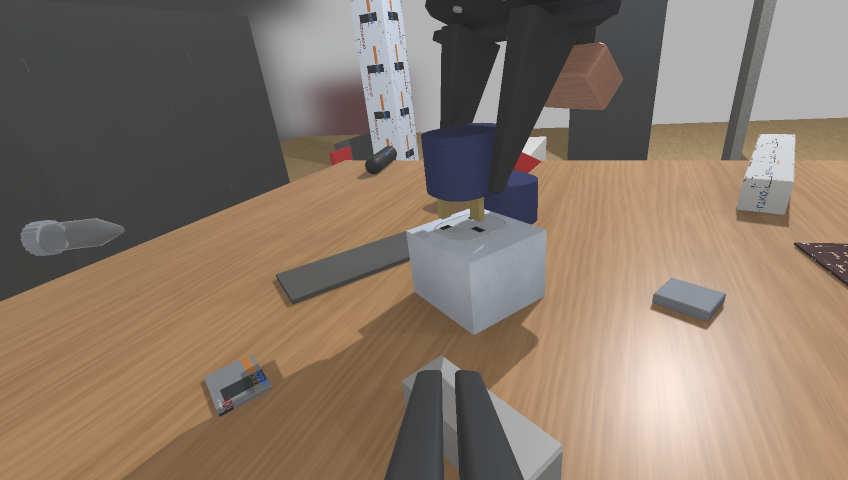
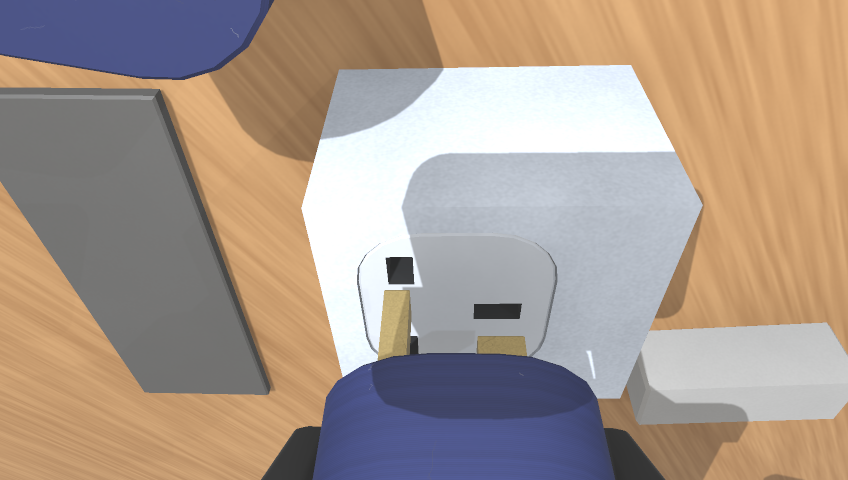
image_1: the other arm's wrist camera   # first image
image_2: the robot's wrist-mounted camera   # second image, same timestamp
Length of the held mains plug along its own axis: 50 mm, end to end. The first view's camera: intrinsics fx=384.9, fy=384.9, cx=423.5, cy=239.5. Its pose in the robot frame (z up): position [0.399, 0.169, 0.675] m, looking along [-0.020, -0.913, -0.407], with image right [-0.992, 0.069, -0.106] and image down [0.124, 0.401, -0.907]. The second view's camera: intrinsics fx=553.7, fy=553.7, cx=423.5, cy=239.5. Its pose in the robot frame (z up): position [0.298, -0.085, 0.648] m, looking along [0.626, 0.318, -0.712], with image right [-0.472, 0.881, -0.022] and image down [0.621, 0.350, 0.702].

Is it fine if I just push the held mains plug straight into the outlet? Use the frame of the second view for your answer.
Yes. It's lined up and straight, so guide it straight in.
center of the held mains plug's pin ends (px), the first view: (469, 216)
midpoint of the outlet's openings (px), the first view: (469, 226)
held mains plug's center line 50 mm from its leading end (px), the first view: (463, 129)
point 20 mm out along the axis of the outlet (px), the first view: (467, 194)
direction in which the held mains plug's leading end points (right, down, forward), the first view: [0.11, 0.91, 0.41]
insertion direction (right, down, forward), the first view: [0.11, 0.91, 0.41]
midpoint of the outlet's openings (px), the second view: (455, 311)
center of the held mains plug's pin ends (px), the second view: (456, 340)
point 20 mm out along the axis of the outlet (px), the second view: (458, 413)
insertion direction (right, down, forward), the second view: [0.02, -0.70, 0.71]
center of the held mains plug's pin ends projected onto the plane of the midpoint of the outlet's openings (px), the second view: (456, 311)
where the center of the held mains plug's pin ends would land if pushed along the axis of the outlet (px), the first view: (469, 226)
